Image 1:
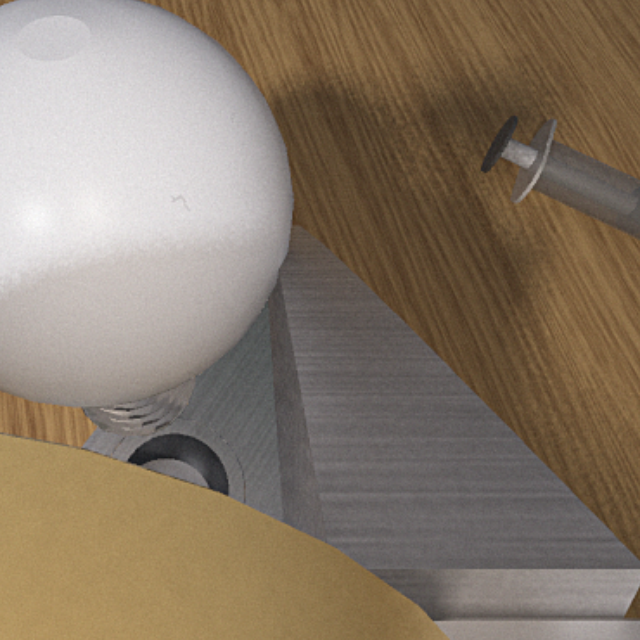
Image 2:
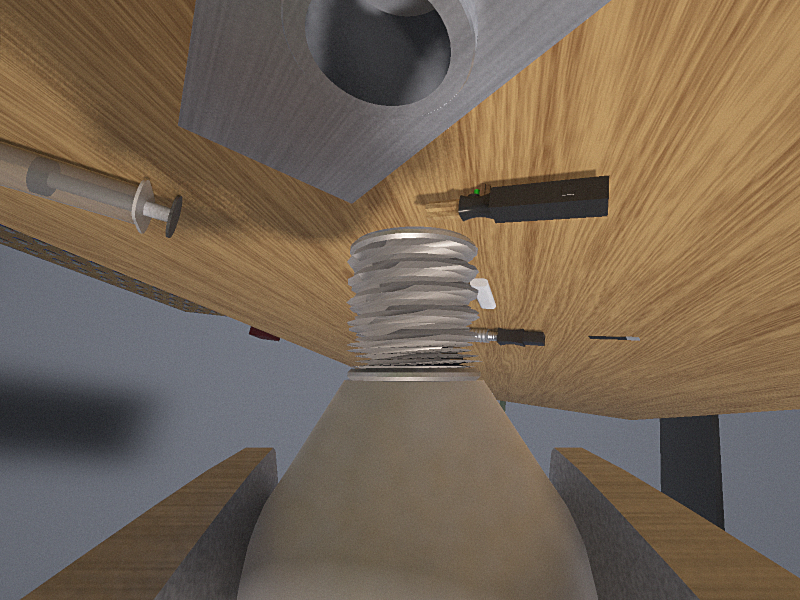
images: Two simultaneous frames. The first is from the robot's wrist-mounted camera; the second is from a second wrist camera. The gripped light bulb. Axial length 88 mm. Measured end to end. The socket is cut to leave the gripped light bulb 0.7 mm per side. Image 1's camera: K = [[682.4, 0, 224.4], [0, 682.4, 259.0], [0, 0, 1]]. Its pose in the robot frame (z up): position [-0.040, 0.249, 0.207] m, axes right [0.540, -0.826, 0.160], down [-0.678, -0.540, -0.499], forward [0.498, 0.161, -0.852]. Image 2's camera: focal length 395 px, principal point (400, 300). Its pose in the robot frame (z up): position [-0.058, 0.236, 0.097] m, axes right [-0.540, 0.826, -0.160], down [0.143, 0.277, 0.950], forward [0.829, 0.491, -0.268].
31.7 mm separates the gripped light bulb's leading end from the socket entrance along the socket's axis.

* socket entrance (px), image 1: (174, 488)
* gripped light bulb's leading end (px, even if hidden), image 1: (136, 383)
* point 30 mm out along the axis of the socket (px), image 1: (188, 457)
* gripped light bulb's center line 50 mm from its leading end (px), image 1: (103, 244)
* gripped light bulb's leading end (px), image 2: (412, 247)
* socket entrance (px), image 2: (378, 50)
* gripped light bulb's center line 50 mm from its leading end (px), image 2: (414, 517)
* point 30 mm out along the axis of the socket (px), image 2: (346, 191)
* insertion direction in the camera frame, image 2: [0.16, -0.95, 0.27]
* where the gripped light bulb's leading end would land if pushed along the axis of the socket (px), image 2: (434, 117)
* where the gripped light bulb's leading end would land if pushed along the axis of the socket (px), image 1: (130, 425)
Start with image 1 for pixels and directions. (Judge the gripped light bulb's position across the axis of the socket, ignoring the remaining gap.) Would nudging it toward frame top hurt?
Yes
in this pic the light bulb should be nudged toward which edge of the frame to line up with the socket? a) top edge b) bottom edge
b
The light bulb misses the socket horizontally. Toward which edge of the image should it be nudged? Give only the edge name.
right
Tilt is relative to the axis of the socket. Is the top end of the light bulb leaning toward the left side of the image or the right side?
Left side
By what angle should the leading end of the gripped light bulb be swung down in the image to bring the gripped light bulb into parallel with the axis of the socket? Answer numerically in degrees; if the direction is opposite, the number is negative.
-5
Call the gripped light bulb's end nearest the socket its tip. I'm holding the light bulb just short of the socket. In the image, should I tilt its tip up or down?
Up
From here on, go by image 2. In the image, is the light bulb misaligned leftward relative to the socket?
No
